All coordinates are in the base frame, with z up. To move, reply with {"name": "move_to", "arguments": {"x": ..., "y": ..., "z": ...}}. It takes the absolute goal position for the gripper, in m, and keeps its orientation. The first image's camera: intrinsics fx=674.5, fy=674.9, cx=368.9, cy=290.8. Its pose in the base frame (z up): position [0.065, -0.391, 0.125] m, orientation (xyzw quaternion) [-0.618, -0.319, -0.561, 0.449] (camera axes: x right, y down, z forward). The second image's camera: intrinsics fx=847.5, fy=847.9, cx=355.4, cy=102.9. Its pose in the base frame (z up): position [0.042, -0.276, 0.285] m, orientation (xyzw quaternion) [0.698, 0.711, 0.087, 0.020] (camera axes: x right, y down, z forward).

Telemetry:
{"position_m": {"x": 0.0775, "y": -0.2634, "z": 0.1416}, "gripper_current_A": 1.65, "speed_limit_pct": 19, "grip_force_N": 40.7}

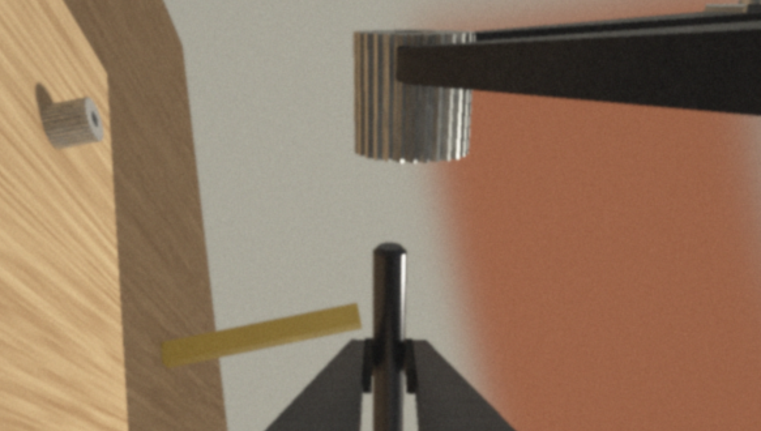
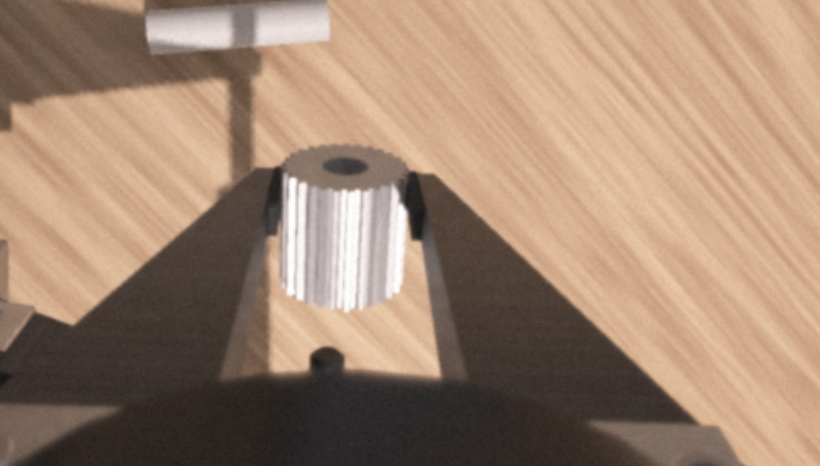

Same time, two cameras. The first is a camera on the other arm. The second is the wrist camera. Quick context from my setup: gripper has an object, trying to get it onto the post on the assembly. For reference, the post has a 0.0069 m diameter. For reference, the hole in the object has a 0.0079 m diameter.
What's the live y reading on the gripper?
-0.2634
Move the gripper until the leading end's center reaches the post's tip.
{"name": "move_to", "arguments": {"x": 0.0950, "y": -0.2650, "z": 0.1344}}
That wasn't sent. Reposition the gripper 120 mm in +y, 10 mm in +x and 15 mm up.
{"name": "move_to", "arguments": {"x": 0.0875, "y": -0.1434, "z": 0.1566}}
